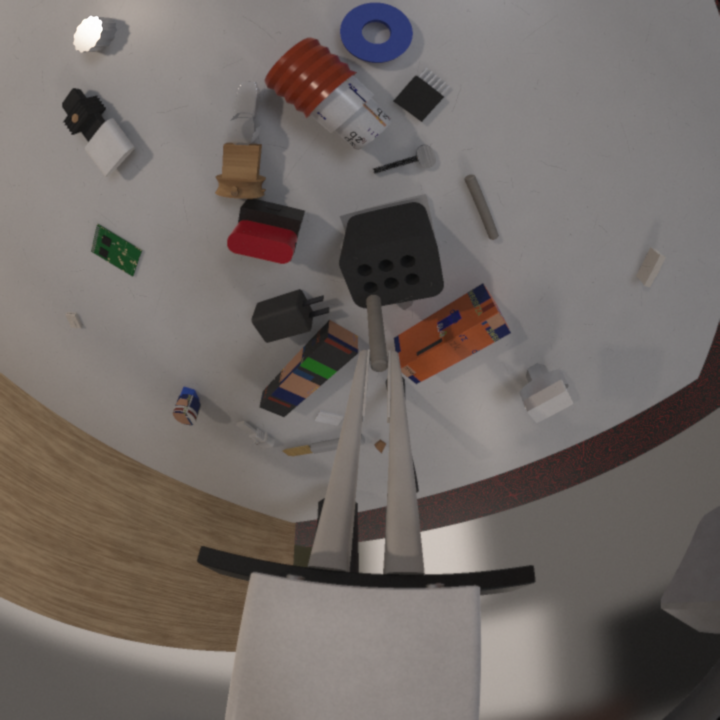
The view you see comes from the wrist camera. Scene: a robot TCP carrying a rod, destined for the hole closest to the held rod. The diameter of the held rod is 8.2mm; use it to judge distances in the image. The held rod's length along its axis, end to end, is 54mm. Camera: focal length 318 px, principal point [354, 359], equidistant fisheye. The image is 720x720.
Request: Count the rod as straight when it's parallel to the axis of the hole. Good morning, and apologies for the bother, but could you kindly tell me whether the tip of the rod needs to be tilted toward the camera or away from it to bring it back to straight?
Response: Toward
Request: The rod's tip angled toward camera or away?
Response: away
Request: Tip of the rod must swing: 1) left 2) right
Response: 2
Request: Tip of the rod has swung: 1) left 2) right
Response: 1
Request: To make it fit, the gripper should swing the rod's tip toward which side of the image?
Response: Right
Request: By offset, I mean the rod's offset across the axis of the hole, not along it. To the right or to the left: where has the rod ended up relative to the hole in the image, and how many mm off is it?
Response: To the right, 2 mm
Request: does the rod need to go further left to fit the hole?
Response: yes
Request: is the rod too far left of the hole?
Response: no
